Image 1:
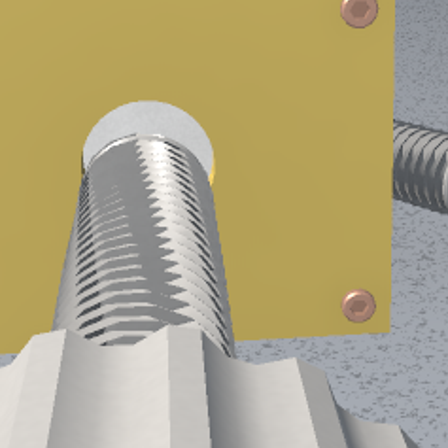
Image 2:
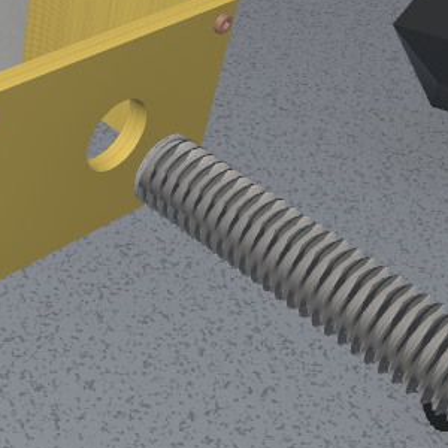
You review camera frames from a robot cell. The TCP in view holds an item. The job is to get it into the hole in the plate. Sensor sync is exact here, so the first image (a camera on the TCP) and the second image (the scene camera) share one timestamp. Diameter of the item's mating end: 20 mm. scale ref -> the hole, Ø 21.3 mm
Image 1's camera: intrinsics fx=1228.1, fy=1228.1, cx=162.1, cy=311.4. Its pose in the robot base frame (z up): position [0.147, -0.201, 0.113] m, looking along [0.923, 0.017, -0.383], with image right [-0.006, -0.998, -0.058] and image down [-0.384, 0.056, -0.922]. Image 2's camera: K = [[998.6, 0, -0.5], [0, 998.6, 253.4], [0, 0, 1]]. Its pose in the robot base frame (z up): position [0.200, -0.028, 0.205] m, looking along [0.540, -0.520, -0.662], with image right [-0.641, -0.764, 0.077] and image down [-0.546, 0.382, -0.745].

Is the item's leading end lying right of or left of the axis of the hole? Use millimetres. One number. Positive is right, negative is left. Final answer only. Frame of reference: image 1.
0
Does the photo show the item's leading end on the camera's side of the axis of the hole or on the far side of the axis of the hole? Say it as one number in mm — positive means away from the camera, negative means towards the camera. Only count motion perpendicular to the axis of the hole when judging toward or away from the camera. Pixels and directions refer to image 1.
0
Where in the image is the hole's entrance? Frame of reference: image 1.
[147, 166]
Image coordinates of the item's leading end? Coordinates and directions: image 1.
[145, 196]
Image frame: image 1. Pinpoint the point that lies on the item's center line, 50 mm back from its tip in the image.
[142, 331]
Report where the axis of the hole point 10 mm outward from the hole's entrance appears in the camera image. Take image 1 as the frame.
[147, 184]
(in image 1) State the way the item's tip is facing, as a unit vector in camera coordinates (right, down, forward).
[-0.01, -0.38, 0.92]
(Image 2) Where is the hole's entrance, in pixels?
[117, 135]
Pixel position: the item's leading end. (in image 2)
[159, 166]
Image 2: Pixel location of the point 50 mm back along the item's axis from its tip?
[323, 278]
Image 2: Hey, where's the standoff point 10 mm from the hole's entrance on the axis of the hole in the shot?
[145, 155]
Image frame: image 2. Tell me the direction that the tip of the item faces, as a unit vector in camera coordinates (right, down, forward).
[-0.64, -0.55, 0.54]
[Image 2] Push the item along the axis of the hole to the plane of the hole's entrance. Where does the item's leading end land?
[116, 136]
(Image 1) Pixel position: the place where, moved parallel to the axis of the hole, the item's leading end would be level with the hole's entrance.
[146, 167]
